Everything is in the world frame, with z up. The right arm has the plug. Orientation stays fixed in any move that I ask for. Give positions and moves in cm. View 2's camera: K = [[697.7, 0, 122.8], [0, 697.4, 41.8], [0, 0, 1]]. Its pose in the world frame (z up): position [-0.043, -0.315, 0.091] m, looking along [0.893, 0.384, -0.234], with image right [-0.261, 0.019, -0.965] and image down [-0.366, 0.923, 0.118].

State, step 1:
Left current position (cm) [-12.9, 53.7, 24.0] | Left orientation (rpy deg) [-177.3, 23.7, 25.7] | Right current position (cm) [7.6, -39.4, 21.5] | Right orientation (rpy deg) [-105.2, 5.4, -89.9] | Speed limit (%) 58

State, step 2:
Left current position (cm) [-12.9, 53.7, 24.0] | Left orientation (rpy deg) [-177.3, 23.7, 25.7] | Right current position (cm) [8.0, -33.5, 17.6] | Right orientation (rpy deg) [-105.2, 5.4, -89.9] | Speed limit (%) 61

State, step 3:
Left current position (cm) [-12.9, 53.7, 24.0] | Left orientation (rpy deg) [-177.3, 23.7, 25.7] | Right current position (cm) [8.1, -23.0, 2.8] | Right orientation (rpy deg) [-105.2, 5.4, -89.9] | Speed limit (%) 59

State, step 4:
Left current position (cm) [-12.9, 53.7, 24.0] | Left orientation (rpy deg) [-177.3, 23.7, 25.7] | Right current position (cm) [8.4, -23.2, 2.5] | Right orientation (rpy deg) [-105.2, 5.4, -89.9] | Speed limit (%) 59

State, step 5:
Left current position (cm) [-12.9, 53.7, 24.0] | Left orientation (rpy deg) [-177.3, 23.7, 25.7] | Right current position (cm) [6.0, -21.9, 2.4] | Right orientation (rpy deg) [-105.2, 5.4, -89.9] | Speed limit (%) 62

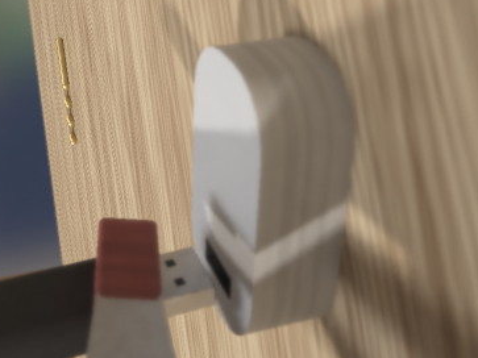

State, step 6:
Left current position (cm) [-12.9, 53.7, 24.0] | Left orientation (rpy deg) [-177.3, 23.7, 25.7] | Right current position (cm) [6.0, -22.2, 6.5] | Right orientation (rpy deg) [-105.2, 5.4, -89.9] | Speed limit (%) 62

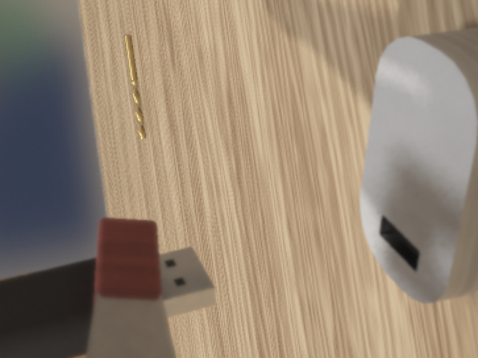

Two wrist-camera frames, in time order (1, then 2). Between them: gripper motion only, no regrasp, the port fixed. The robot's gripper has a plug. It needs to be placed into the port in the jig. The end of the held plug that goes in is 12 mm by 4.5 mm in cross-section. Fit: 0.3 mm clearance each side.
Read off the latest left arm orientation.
[-177.3, 23.7, 25.7]
